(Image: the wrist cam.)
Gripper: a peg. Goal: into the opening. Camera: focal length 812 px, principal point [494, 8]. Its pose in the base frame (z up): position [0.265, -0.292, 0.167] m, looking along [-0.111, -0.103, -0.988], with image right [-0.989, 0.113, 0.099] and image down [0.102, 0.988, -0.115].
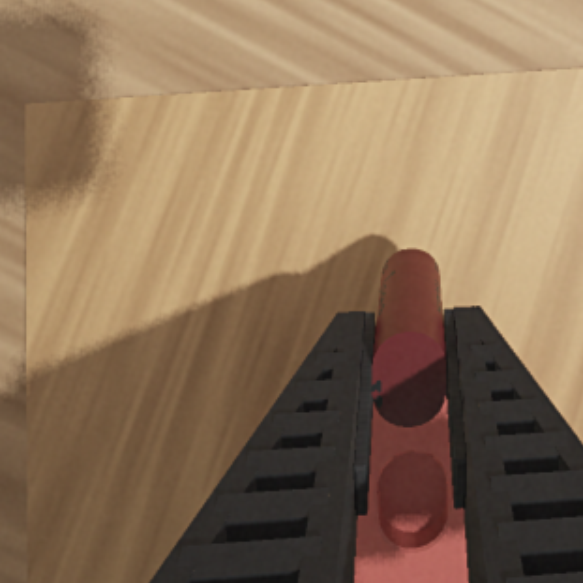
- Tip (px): [410, 286]

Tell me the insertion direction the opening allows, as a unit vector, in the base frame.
[0.00, 0.00, -1.00]

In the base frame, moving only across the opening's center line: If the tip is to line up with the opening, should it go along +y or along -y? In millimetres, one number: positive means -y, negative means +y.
-37.1
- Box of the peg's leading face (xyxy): [381, 248, 440, 324]

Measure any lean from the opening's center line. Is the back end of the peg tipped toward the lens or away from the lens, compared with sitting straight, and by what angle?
Away from the lens, 12°

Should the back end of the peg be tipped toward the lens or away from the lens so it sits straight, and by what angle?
Toward the lens, 12°
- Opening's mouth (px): [412, 501]
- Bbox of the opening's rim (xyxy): [377, 453, 448, 549]

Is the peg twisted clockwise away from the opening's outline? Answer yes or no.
Yes
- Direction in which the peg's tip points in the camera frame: [-0.10, -0.09, 0.99]

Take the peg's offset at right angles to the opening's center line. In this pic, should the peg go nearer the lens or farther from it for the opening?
Farther

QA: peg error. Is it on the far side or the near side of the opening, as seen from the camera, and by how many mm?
Near side, 37.3 mm

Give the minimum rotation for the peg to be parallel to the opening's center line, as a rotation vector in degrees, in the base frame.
[12, -1, 0]

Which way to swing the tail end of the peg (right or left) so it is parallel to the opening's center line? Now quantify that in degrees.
0°
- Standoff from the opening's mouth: 3.6 mm
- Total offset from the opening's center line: 37.3 mm
